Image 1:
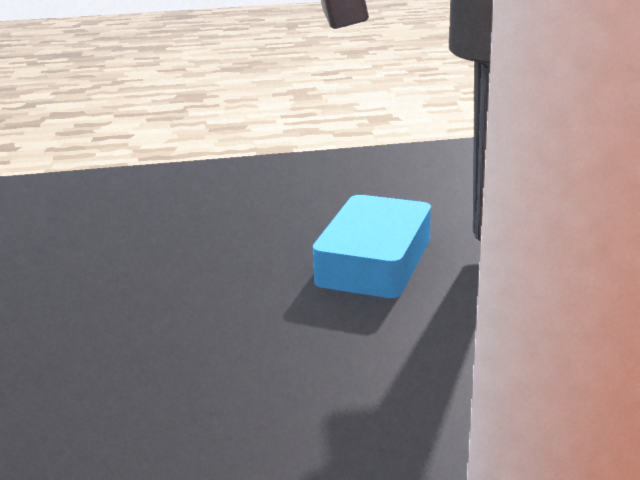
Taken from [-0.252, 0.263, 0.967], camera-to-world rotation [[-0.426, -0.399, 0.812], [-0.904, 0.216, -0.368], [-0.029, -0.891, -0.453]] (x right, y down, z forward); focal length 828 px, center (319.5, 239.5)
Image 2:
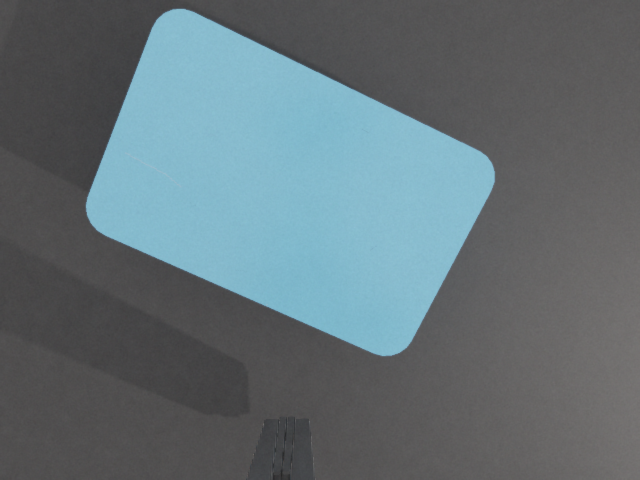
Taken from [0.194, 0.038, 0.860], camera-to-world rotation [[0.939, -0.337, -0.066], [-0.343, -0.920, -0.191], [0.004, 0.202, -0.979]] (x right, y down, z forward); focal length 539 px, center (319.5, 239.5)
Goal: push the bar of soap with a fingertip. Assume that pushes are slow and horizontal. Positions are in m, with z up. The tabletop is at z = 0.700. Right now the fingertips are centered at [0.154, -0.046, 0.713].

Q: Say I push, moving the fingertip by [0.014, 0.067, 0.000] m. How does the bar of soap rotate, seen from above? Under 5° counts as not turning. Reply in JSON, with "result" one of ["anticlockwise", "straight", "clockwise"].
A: {"result": "clockwise"}
